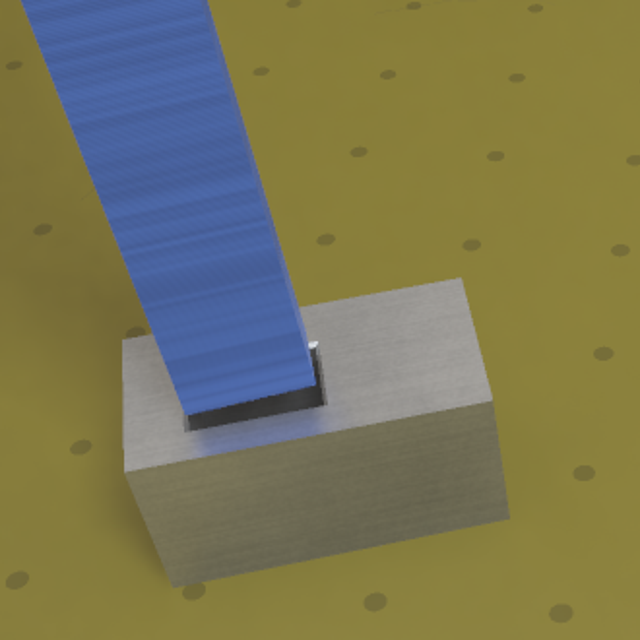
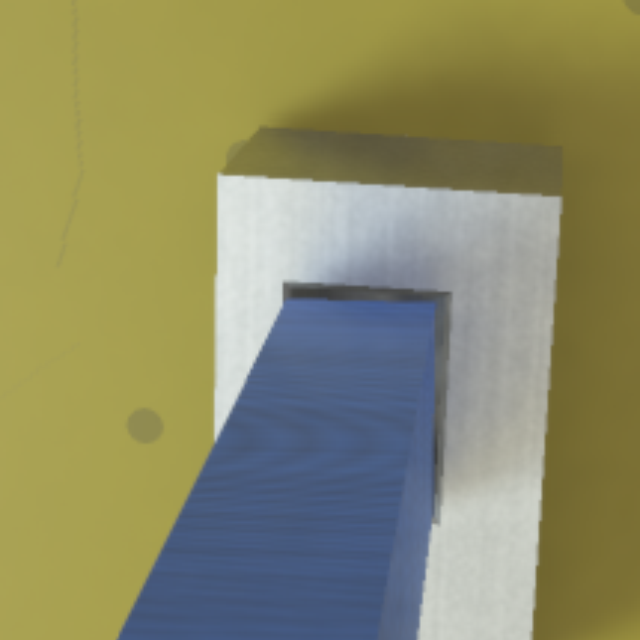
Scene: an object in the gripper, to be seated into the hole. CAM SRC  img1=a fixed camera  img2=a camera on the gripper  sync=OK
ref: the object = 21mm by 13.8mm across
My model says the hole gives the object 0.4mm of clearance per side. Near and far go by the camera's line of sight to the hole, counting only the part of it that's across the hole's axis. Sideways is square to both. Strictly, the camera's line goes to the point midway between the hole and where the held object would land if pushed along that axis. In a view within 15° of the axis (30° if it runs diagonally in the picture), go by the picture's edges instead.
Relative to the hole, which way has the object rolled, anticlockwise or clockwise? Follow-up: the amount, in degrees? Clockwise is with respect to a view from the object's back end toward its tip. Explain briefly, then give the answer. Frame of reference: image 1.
Across its tip, its midline runs from (191, 390) to (305, 364)
Matched to the hole, that would run from (191, 389) to (305, 365)
So it's rolled about 2° anticlockwise
Answer: anticlockwise, 2°
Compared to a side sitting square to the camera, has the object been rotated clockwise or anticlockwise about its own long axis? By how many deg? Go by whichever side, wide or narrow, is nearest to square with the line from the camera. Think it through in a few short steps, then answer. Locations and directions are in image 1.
Across its tip, its midline runs from (191, 390) to (305, 364)
Square to the camera, that would run from (192, 395) to (304, 360)
So it's rolled about 7° clockwise
Answer: clockwise, 7°
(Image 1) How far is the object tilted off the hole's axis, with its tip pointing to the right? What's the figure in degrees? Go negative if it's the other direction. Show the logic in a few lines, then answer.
Tip at (248, 377)
50 mm back along its center line: (158, 113)
If it were straight, that would be at (168, 116)
The difference has a component of 9.2 px to the left
At about 7.42 px/mm, that's 9.2 / 7.42 = 1.2 mm
Its back end leans asin(1.2 / 50) = 1° that way, so its tip points to the right
Answer: 1
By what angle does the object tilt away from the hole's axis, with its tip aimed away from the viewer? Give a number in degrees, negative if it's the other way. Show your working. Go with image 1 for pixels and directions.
If it were straight, the object would be seen about 48° from end-on
It's seen about 50° from end-on
Its back end leans 50 - 48 = 2° away from the viewer, so its tip points toward the viewer
Answer: -2
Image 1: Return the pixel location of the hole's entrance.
(253, 385)
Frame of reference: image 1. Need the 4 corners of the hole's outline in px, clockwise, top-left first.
(184, 368), (314, 344), (323, 403), (188, 428)
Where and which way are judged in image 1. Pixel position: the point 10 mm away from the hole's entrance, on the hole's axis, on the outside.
(239, 340)
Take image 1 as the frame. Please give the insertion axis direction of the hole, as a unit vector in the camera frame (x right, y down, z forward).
[0.04, 0.68, 0.73]
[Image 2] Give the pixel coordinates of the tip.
(361, 408)
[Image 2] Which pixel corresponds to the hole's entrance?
(363, 405)
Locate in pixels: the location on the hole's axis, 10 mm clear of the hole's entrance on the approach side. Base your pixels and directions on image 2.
(353, 434)
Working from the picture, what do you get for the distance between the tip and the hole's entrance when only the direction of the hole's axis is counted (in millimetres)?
1.9 mm
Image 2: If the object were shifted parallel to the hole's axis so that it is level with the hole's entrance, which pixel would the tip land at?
(363, 402)
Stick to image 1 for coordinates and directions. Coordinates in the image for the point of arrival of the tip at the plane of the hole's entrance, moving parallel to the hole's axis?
(251, 385)
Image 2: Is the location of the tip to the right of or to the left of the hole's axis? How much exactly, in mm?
left, 0.1 mm
